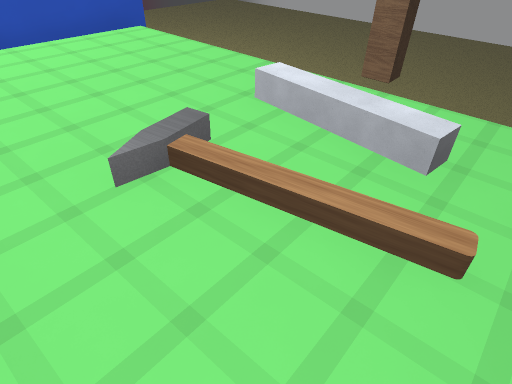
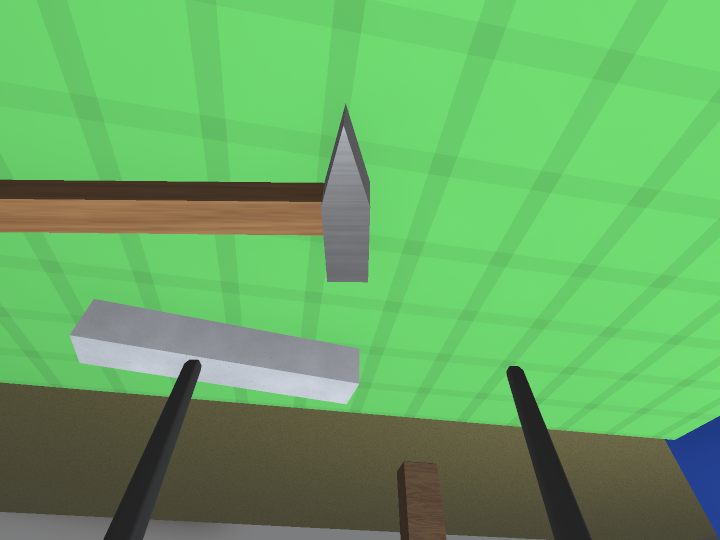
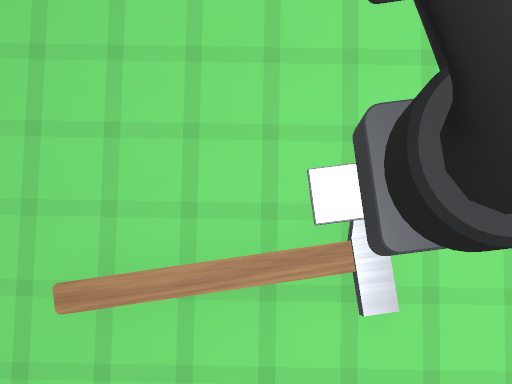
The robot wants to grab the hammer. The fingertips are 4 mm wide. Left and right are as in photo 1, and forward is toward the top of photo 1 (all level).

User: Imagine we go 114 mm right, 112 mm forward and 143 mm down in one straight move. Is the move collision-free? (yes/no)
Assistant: no
